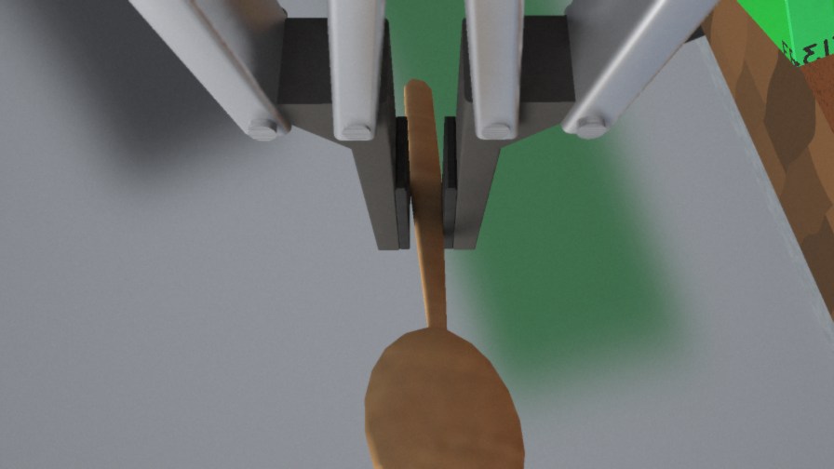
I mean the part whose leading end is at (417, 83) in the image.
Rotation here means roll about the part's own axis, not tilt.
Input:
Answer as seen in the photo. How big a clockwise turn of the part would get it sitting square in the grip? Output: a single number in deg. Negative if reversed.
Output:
-16.3
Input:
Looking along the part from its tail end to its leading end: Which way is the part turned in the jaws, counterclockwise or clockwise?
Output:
clockwise
